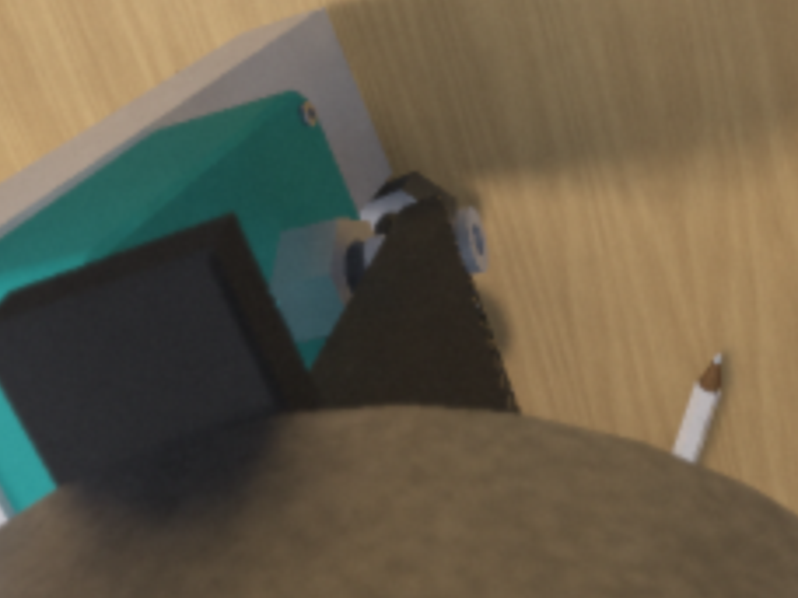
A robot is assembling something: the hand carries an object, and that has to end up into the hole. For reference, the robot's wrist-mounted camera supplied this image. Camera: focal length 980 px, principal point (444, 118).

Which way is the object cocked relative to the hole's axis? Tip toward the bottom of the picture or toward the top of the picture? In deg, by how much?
0 degrees
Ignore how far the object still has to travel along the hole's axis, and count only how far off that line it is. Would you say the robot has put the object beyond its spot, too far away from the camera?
Yes
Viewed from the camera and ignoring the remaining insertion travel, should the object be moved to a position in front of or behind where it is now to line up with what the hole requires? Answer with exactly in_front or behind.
in_front
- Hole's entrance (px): (362, 273)
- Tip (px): (373, 261)
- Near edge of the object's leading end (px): (365, 262)
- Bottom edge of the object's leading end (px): (378, 284)
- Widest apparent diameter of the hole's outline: 60 px
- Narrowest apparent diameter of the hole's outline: 29 px
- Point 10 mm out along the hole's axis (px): (414, 262)
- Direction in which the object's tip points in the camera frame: [-0.94, 0.23, 0.25]
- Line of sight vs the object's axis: 70 degrees
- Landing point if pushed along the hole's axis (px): (370, 261)
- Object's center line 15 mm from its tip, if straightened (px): (451, 244)
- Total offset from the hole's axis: 4 mm
